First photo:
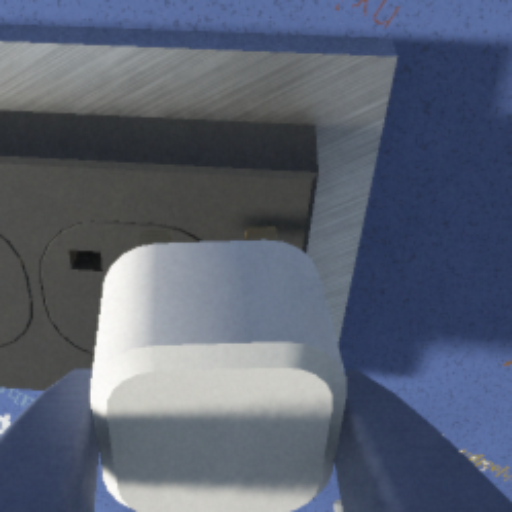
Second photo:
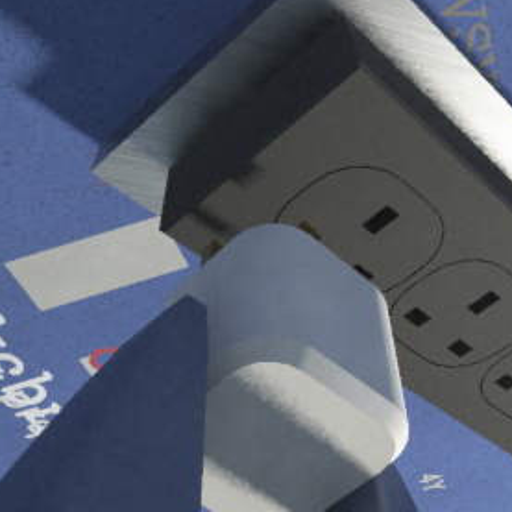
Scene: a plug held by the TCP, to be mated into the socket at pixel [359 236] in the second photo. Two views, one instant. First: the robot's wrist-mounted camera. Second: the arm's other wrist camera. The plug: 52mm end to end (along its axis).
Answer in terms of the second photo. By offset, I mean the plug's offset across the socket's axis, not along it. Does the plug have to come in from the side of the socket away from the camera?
No
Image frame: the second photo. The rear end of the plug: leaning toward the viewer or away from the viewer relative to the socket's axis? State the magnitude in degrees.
Toward, 6°
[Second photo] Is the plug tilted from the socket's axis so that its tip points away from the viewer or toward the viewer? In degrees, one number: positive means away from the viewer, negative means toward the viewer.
6
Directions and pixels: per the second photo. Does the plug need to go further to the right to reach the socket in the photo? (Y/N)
Y
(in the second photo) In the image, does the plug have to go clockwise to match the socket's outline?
Yes.
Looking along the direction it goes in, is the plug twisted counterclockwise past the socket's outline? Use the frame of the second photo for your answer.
Yes.
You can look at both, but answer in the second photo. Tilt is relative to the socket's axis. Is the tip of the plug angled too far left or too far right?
Too far right
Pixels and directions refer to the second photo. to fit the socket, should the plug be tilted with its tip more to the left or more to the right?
left
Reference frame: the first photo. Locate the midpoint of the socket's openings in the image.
(133, 297)
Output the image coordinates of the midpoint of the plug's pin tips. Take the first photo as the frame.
(207, 274)
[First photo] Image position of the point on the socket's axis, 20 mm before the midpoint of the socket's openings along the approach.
(119, 348)
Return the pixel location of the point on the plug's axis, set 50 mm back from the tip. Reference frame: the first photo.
(217, 440)
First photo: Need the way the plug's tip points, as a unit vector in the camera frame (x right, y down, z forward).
[0.00, -0.69, 0.72]
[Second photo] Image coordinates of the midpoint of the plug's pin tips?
(277, 251)
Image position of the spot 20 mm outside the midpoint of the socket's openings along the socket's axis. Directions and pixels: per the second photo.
(373, 296)
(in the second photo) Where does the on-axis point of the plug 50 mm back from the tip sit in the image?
(270, 441)
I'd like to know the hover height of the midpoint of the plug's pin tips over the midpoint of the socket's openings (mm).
8 mm
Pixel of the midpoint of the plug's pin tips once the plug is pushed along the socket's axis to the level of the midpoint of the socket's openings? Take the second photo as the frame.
(276, 229)
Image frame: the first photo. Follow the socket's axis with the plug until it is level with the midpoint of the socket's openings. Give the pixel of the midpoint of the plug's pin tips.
(210, 255)
